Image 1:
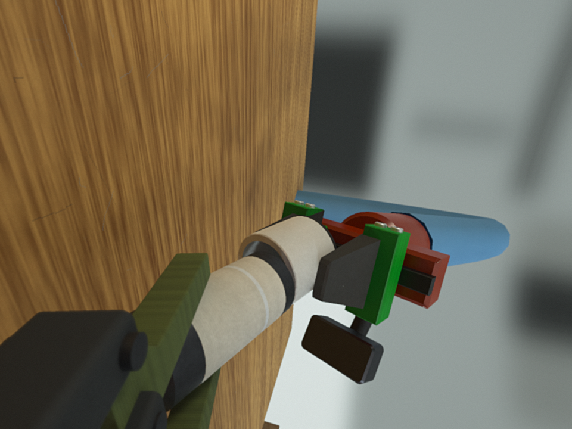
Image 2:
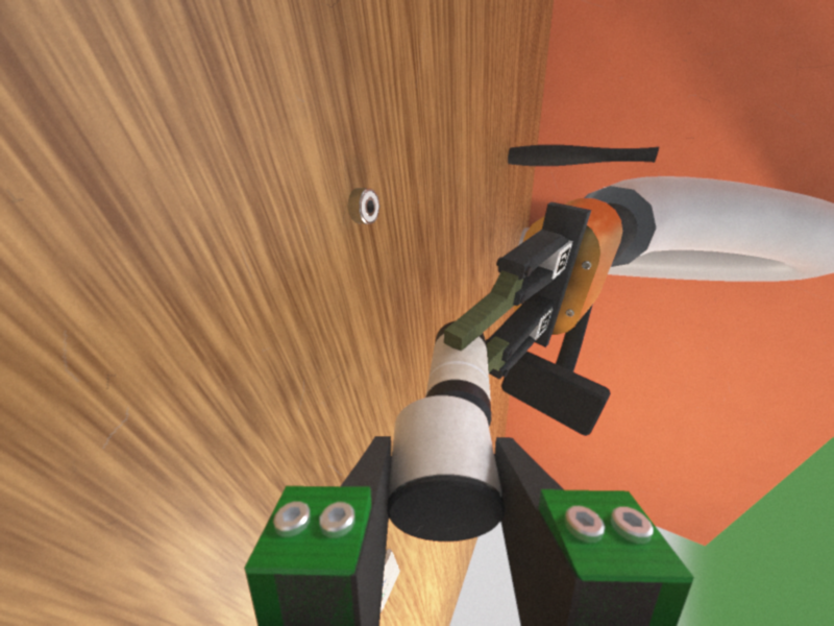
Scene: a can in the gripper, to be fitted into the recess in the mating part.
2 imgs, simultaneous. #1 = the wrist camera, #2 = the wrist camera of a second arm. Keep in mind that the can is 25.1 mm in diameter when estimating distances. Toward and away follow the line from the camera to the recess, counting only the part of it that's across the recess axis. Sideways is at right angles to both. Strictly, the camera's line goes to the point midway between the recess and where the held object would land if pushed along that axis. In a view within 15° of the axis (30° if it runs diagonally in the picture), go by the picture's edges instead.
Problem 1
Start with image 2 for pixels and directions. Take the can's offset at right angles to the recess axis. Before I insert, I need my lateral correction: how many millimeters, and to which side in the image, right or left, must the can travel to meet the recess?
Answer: 5.8 mm, left

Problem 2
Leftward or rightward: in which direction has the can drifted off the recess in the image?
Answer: Rightward

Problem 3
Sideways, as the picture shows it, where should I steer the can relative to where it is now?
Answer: Further left

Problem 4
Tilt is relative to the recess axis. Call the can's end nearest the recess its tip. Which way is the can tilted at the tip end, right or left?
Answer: Left

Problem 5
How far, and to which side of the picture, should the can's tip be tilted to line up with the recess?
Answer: 7° to the right

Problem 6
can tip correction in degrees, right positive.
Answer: 7

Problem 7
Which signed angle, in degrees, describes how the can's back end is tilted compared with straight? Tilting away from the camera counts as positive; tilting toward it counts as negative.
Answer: +5°

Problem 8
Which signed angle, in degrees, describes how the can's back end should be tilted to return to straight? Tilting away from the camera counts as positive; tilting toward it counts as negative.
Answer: -5°
